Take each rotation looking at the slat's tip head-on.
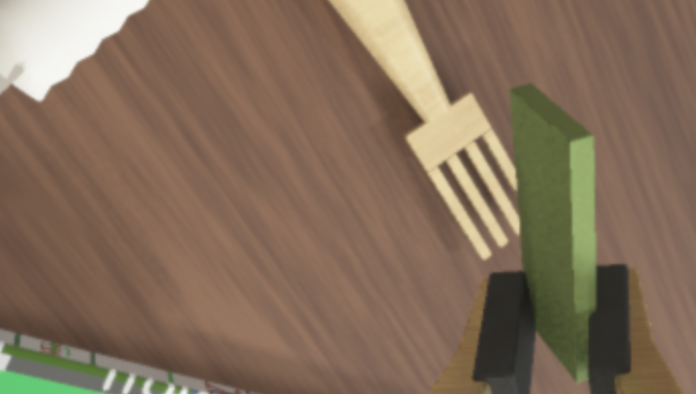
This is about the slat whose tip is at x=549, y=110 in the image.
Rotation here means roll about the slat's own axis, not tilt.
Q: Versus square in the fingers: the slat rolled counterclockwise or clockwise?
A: counterclockwise
